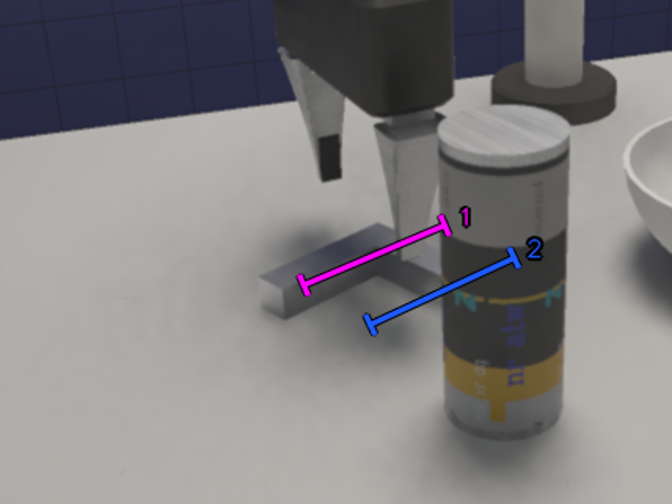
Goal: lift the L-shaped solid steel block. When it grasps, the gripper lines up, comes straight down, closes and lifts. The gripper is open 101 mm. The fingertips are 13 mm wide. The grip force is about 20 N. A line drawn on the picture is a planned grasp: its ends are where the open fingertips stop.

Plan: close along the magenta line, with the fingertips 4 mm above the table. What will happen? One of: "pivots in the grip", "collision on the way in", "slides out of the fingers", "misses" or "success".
collision on the way in
